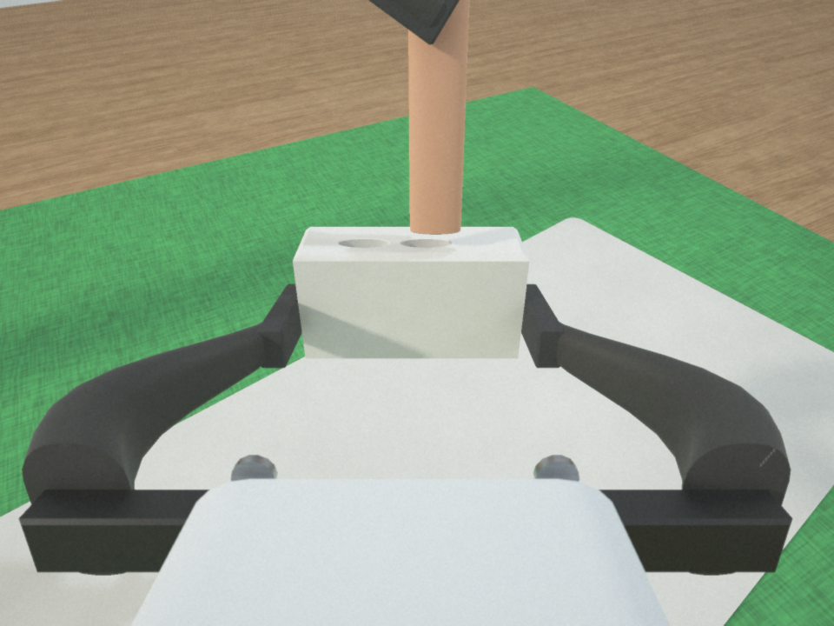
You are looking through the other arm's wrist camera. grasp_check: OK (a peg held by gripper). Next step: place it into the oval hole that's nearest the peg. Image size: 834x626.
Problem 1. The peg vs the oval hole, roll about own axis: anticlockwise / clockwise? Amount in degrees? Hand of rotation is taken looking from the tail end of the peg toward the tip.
clockwise, 0.2 degrees
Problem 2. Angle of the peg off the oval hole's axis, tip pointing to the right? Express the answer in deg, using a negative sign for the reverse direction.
0.2
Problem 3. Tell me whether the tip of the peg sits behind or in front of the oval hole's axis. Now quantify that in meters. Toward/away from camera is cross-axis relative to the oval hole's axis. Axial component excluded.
in front, 0.0037 m
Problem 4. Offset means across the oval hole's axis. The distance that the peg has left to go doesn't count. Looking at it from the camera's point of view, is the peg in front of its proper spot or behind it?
front
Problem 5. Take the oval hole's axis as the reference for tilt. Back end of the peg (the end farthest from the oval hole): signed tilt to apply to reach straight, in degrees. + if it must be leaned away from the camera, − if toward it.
-2.7°
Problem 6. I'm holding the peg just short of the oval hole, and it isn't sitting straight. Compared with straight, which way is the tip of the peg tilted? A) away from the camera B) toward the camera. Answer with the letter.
B
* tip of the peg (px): x=435, y=231
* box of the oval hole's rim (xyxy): [401, 238, 451, 247]
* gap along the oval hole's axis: 0.0044 m
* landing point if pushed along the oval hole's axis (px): x=434, y=249
